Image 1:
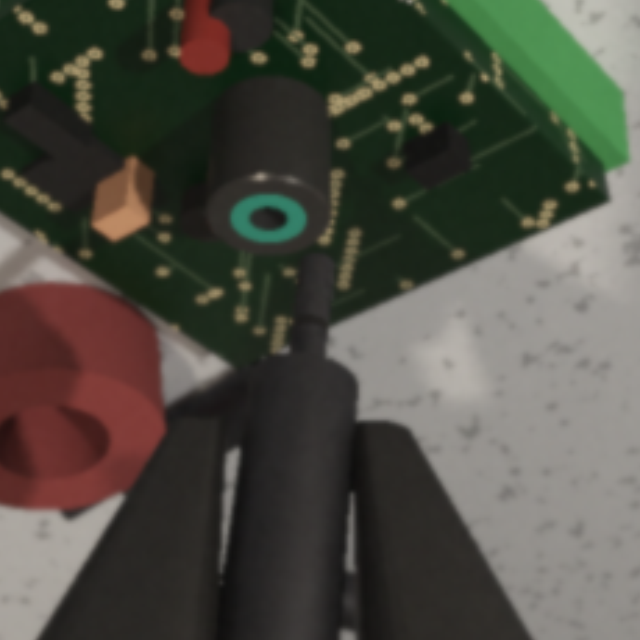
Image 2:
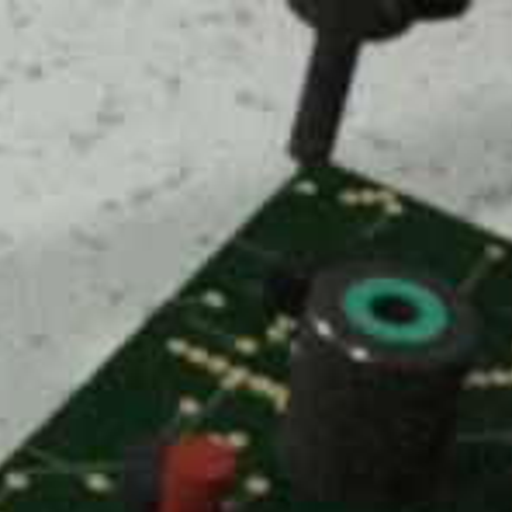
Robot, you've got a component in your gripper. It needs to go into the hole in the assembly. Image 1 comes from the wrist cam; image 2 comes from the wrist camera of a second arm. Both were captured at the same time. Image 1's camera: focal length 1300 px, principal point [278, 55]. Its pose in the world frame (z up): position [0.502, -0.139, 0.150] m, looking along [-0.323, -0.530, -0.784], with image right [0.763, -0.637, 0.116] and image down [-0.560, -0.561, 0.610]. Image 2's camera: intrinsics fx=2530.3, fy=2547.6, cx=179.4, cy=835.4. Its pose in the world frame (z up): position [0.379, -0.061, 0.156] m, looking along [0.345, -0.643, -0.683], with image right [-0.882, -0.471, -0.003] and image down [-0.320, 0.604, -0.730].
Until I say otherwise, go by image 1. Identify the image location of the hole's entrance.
[268, 218]

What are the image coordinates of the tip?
[317, 260]

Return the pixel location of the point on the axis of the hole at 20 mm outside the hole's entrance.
[263, 379]

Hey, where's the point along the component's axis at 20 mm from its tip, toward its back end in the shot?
[297, 443]

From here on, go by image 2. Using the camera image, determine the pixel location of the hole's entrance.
[394, 310]

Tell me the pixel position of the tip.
[308, 158]

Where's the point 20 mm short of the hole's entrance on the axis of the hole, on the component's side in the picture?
[452, 85]

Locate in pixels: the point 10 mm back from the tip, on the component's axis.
[336, 47]

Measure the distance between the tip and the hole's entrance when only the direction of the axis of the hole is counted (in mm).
11 mm

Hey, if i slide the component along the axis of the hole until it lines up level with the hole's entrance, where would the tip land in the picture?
[281, 281]

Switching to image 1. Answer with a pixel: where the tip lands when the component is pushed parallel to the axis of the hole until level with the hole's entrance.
[316, 173]

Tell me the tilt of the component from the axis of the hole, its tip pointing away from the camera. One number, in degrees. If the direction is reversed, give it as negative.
+1

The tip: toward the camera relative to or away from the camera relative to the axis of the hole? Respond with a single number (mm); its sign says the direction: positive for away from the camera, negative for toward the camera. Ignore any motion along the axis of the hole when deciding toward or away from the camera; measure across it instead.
-8

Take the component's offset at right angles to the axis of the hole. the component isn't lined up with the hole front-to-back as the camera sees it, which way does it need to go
back, away from the camera
